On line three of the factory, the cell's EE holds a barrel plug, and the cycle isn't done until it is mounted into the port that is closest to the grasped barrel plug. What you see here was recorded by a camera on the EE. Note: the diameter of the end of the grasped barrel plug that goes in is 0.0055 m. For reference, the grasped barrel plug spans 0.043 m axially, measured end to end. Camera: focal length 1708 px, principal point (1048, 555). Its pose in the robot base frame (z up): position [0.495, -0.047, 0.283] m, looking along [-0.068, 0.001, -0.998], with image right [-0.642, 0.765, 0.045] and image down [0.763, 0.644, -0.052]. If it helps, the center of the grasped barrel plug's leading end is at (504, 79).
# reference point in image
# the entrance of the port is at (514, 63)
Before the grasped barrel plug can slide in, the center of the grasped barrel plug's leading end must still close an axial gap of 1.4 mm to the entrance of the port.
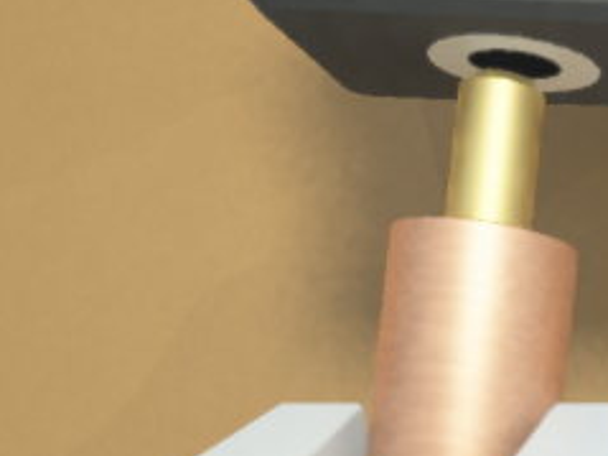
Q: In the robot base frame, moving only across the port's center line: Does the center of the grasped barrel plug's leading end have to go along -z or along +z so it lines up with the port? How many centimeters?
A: 0.1 cm -z
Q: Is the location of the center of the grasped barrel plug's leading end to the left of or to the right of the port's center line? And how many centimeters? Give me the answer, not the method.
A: 0.1 cm left
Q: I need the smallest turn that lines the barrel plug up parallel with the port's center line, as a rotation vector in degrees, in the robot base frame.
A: [0, 0, 3]
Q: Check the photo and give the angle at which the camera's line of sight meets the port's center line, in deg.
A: 72.3
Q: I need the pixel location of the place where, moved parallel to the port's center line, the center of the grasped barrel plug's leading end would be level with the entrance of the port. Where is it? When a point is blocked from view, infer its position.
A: (505, 58)
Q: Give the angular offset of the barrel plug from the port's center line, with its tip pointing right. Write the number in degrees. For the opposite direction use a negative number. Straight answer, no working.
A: 3.3
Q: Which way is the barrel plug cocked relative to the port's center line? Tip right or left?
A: right
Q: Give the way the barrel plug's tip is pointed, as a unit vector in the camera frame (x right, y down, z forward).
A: [0.09, -0.99, 0.06]
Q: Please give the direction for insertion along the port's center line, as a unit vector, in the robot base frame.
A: [-0.78, -0.62, 0.00]
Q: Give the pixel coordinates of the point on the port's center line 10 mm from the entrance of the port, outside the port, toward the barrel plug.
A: (508, 210)
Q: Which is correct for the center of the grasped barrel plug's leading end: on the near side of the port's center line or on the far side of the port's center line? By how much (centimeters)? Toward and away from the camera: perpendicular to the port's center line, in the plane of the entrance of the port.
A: 0.1 cm to the near side
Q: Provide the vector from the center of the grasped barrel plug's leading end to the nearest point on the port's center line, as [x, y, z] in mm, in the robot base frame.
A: [-0.3, 0.3, -0.9]
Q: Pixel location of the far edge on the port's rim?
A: (514, 77)
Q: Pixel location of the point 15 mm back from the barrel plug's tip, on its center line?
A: (480, 300)
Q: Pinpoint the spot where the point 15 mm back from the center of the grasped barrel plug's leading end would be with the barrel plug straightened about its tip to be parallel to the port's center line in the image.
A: (493, 301)
